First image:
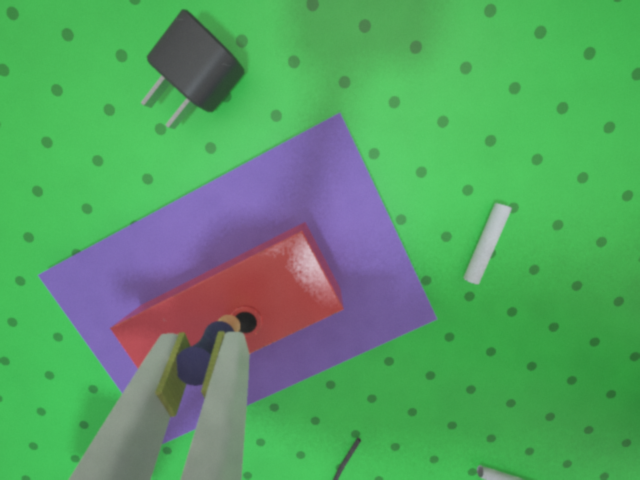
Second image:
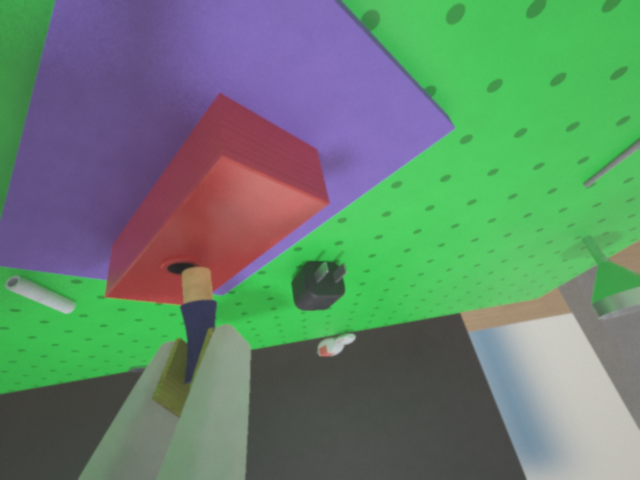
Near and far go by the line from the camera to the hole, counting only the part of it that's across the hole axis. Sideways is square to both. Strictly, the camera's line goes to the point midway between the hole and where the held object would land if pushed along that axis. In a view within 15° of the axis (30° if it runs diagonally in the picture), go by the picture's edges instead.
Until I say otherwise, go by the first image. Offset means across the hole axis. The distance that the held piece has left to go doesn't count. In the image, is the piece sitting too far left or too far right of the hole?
Left
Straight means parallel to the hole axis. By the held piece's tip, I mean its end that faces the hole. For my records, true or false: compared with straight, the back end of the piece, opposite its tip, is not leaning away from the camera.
True
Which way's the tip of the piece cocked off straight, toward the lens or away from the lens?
Away
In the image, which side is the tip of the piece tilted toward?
Right
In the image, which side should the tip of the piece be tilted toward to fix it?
Left
